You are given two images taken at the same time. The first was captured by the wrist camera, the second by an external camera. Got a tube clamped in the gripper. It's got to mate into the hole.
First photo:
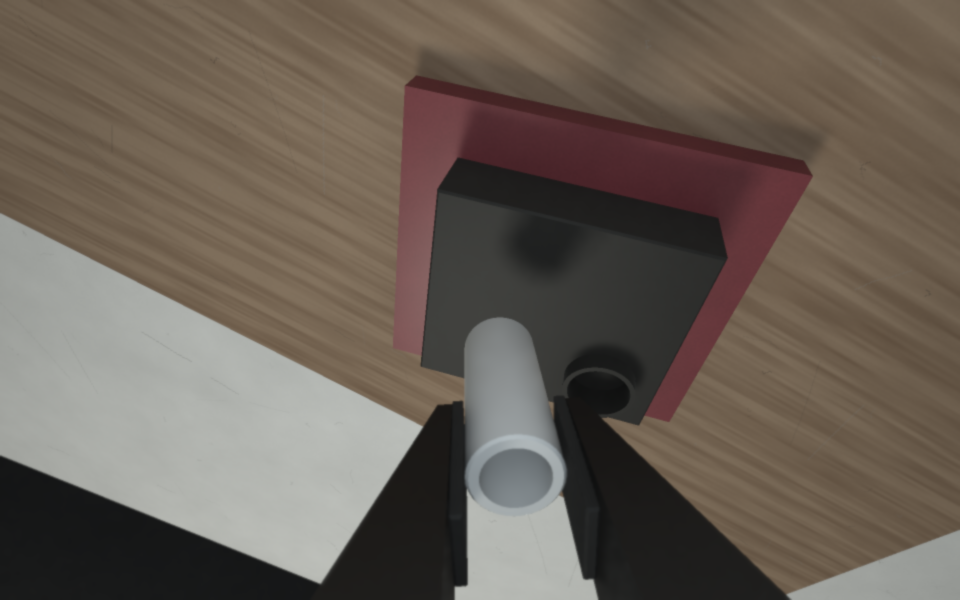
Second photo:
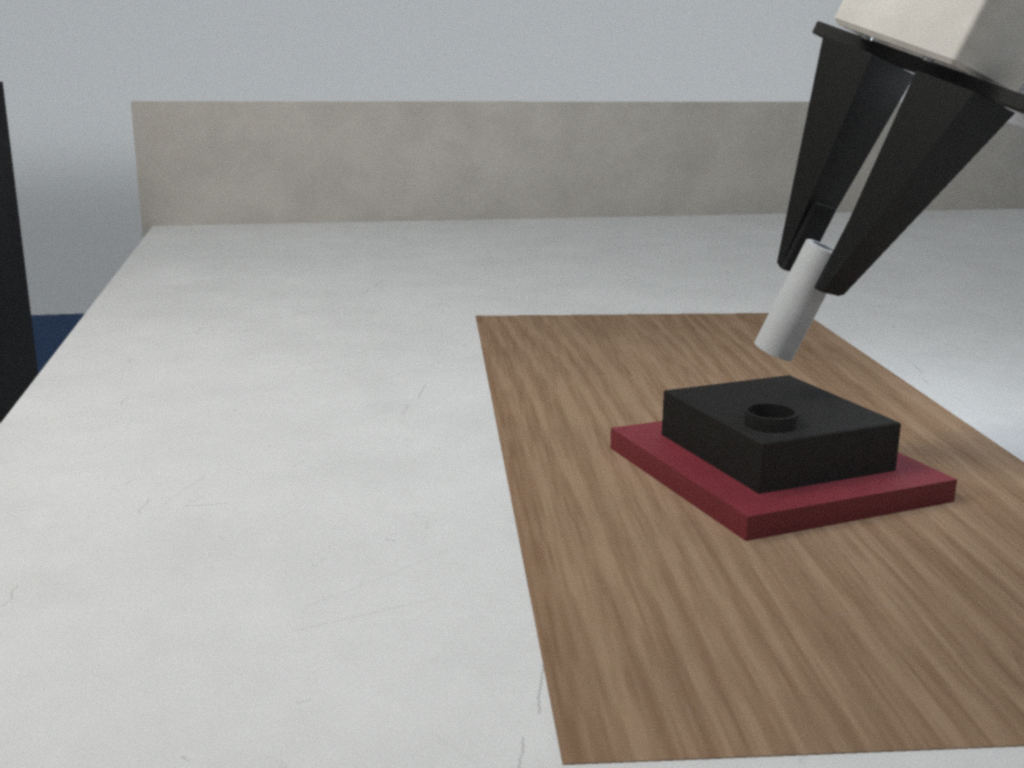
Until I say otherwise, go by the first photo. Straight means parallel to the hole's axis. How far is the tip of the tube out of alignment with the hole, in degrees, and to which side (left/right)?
13.5 degrees, left
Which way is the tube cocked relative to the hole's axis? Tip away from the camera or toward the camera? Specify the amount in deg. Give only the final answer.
17.2° away
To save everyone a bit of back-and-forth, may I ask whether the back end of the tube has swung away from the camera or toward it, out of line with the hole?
Toward
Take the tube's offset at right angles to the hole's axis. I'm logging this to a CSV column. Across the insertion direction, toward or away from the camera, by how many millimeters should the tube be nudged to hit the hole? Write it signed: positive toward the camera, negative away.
-28
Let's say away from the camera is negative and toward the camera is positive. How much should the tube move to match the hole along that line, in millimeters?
-28 mm
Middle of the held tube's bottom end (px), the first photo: (499, 348)
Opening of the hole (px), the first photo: (598, 393)
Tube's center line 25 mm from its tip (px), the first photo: (505, 396)
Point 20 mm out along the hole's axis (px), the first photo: (594, 442)
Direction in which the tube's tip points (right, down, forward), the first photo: [-0.03, -0.38, 0.93]
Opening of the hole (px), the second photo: (771, 410)
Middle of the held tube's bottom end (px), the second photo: (773, 351)
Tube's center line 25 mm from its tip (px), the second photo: (797, 304)
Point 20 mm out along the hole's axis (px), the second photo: (774, 367)
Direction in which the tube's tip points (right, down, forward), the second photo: [-0.37, 0.87, 0.33]
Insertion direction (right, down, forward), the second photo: [-0.01, 0.96, 0.29]
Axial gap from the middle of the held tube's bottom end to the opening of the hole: 16 mm
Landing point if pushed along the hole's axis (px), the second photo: (770, 384)
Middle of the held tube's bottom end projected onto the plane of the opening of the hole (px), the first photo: (509, 313)
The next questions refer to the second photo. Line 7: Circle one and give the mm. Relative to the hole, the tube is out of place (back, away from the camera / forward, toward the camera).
Back, away from the camera, 42 mm
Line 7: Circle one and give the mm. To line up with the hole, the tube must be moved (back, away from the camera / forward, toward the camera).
Forward, toward the camera, 42 mm
